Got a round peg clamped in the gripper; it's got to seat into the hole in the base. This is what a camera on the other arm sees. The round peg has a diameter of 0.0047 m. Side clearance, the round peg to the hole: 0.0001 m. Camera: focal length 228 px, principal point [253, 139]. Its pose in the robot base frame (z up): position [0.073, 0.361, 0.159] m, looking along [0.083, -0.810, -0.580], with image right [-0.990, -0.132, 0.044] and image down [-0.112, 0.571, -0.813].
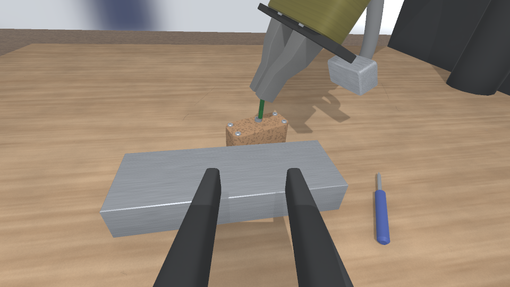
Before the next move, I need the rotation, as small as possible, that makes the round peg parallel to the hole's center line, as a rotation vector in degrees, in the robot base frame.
[5, 3, 0]
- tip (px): [260, 118]
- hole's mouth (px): [258, 118]
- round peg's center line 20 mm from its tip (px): [262, 101]
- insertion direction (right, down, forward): [-0.04, 0.81, 0.58]
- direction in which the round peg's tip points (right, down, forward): [-0.08, 0.76, 0.65]
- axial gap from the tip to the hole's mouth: 1.2 mm
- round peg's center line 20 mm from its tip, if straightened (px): [261, 100]
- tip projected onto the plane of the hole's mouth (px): [260, 119]
